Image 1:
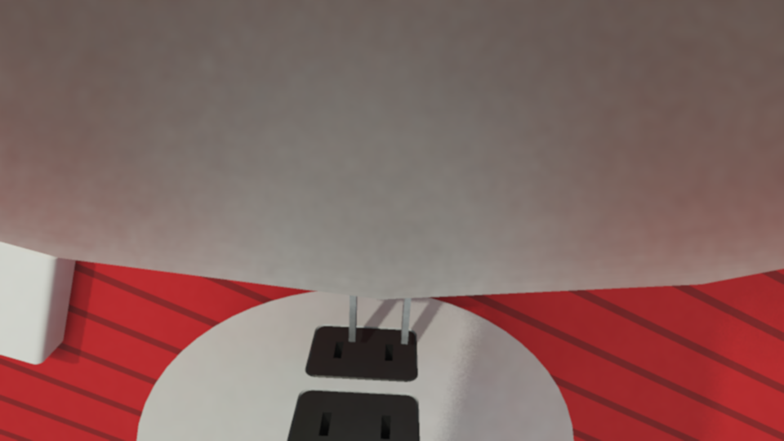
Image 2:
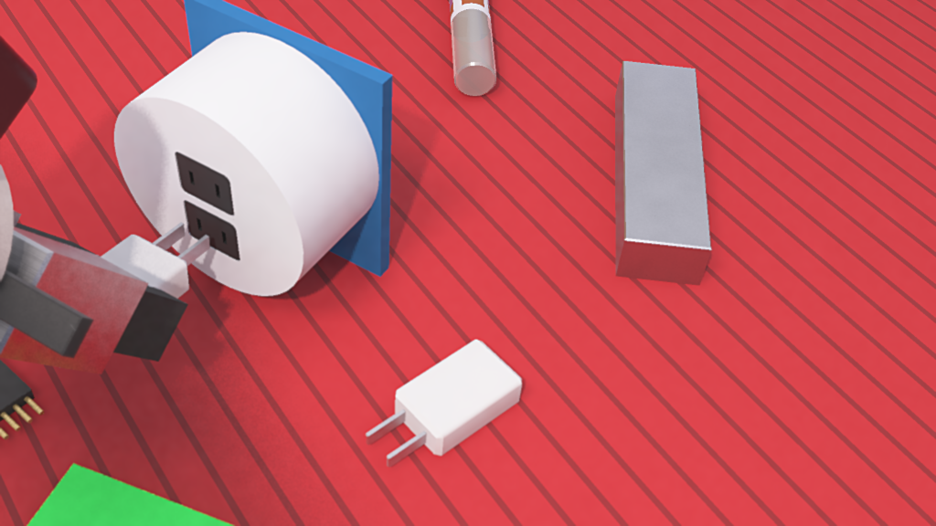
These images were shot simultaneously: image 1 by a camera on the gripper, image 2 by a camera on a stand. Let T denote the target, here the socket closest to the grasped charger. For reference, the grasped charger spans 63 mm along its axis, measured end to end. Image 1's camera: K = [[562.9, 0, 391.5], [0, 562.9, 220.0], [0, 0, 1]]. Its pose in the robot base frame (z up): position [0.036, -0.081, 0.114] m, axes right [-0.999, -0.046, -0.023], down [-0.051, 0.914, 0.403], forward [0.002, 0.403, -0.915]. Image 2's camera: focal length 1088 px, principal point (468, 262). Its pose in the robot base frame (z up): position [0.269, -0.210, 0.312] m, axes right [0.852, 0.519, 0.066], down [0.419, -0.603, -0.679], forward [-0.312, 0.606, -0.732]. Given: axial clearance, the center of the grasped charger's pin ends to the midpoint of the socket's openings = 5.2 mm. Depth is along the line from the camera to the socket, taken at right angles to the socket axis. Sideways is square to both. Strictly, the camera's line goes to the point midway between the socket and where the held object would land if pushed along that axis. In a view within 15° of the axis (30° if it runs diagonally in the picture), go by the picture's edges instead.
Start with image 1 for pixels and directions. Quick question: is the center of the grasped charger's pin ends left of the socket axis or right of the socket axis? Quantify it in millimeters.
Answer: 3.5 mm right
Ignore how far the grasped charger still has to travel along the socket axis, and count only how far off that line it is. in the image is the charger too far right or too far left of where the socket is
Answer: too far right
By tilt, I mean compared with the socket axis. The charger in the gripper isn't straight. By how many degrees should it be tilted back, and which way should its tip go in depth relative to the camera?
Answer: 5.3°, tip toward the camera
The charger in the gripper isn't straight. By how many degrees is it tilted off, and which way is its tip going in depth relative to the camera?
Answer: 5.3°, tip away from the camera
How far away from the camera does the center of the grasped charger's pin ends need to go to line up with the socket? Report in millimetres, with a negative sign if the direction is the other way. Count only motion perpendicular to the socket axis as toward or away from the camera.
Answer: +0.4
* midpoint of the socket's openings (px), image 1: (363, 351)
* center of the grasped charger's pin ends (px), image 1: (378, 335)
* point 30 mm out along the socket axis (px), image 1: (367, 244)
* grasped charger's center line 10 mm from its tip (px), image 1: (380, 302)
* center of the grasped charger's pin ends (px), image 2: (196, 234)
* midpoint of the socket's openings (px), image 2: (211, 231)
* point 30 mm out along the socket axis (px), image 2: (159, 277)
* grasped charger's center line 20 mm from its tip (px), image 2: (160, 261)
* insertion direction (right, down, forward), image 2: [0.52, -0.60, 0.61]
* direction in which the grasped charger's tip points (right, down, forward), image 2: [0.51, -0.54, 0.67]
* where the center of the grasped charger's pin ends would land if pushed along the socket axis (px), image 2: (204, 227)
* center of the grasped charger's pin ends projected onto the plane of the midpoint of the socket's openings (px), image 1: (377, 352)
